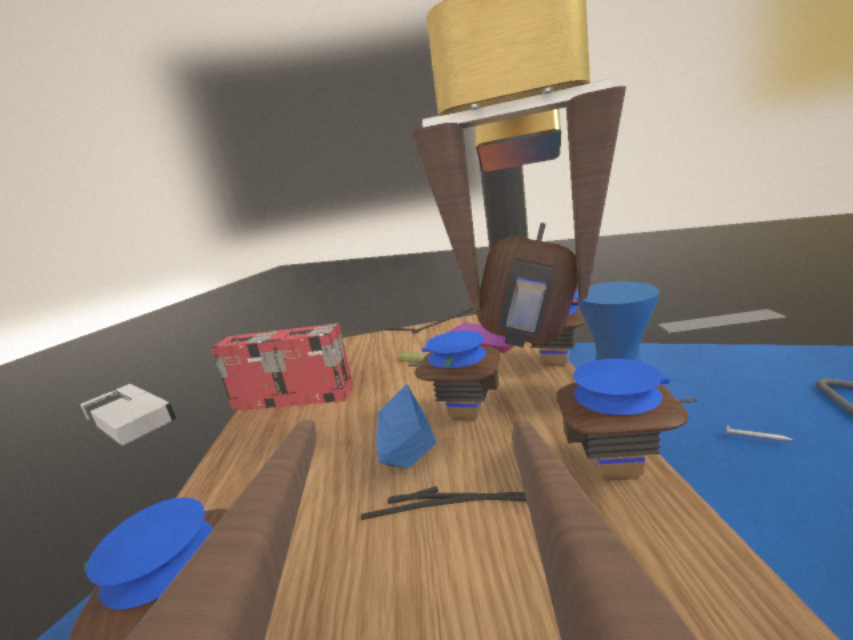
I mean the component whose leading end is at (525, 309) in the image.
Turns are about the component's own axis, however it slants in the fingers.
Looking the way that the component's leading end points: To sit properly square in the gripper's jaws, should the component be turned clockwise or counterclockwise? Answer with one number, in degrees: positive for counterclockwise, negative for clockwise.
-18
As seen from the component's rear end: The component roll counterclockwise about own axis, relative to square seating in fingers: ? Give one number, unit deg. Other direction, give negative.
+18
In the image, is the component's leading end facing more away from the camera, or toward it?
Toward
